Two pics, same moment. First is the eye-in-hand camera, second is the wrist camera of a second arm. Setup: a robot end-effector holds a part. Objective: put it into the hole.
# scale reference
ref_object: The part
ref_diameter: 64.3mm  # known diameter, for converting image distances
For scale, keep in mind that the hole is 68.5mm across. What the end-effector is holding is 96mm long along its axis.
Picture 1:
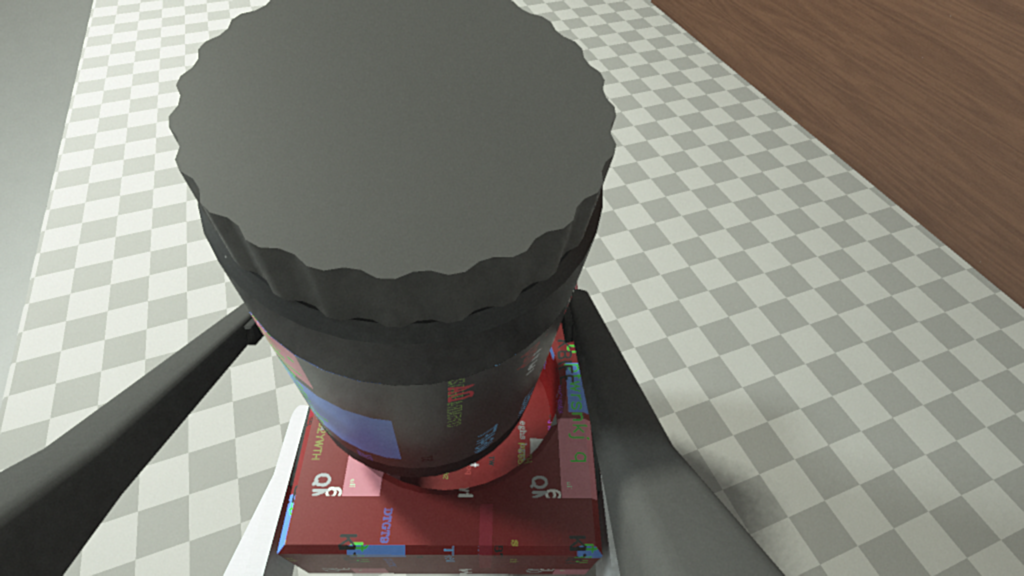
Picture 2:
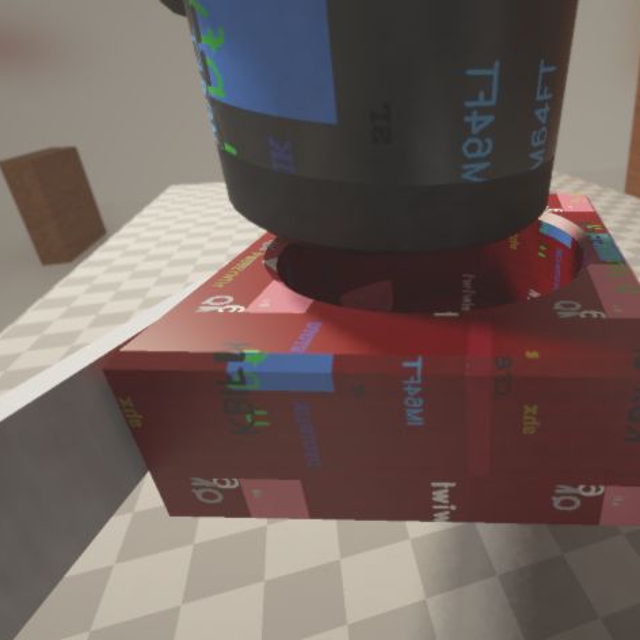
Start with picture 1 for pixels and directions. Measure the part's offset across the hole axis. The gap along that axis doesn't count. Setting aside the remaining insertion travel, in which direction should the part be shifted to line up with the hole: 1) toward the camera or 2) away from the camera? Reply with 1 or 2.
2

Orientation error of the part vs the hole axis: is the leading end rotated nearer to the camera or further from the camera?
further

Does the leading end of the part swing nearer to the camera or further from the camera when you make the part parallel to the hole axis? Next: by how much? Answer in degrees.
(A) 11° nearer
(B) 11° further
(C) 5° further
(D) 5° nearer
D

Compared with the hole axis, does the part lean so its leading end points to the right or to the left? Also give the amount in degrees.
left, 3°

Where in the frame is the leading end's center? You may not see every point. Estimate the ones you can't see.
(424, 365)

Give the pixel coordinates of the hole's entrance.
(451, 375)

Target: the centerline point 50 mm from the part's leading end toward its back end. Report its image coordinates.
(418, 273)

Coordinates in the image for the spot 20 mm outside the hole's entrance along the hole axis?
(448, 343)

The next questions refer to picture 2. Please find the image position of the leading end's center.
(396, 193)

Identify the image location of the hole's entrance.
(433, 239)

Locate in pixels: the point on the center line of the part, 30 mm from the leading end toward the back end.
(391, 29)

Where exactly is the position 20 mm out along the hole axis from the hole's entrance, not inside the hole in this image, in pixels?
(429, 147)

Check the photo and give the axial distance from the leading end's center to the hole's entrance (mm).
11.0 mm

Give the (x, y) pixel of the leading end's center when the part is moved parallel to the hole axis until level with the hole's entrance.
(400, 242)

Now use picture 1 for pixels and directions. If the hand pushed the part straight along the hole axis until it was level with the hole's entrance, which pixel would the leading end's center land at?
(428, 382)

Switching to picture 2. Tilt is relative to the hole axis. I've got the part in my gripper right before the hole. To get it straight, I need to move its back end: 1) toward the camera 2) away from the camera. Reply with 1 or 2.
2

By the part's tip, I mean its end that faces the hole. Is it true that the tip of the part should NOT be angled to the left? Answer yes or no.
yes

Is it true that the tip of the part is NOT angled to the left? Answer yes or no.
no

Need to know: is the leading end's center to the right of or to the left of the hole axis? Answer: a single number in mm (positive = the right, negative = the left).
-7.5
